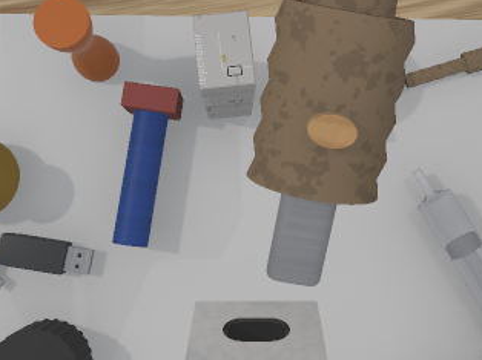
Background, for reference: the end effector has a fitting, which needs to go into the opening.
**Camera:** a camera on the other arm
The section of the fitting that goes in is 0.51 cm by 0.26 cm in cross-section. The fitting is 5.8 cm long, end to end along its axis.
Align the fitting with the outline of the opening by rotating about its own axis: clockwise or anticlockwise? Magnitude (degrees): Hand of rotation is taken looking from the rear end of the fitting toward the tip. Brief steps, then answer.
Across its tip, its midline runs from [265, 273] to [319, 281]
Matched to the opening, that would run from [265, 273] to [319, 281]
So it's rolled about 0°
Answer: 0 deg
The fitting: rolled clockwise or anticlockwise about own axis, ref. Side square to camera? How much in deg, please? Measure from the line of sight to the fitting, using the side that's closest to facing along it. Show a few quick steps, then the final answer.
Across its tip, its midline runs from [265, 273] to [319, 281]
Square to the camera, that would run from [266, 270] to [319, 283]
So it's rolled about 9° anticlockwise
Answer: 9 deg anticlockwise
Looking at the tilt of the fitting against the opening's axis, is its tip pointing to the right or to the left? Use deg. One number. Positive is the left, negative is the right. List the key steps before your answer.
Tip at [292, 277]
20 mm back along its center line: [336, 69]
If it were straight, that would be at [295, 65]
The difference has a component of 40.7 px to the right
At about 11.68 px/mm, that's 40.7 / 11.68 = 3.5 mm
Its rear end leans asin(3.5 / 20) = 10° that way, so its tip points to the left
Answer: +10
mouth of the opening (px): [256, 329]
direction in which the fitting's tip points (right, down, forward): [-0.17, 0.96, 0.23]
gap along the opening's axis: 5.4 mm
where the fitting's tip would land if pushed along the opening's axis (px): [291, 328]
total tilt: 10 deg
